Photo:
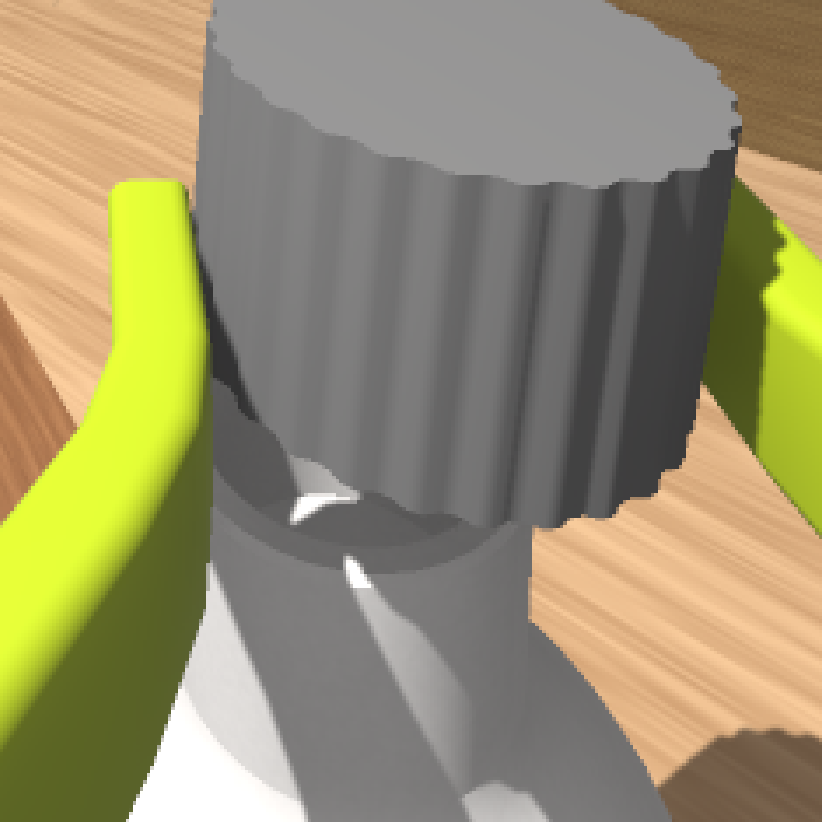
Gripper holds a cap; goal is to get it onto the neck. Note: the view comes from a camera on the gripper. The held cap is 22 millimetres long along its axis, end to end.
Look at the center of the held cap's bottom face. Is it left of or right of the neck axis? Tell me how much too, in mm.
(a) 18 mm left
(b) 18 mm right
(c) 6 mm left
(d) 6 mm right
d

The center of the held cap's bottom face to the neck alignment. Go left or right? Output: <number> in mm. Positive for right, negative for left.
-6

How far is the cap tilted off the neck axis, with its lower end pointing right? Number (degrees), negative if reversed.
-5

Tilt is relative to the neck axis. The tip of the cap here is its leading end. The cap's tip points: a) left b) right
a

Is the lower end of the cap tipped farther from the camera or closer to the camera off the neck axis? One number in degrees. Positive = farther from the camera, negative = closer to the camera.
-2

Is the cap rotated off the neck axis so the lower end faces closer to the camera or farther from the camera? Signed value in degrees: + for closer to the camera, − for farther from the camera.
2

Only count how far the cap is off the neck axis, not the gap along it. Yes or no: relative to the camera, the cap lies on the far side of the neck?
No

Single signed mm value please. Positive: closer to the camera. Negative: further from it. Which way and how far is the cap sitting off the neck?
4

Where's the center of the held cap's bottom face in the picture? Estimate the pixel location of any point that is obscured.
(426, 322)

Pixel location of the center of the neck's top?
(344, 416)

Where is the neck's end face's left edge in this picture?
(176, 389)

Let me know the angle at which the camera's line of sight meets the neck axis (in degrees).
49°

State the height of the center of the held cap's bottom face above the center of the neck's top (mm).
12 mm

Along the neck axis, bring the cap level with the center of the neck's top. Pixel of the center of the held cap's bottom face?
(423, 468)

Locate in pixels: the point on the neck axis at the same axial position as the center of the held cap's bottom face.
(345, 277)
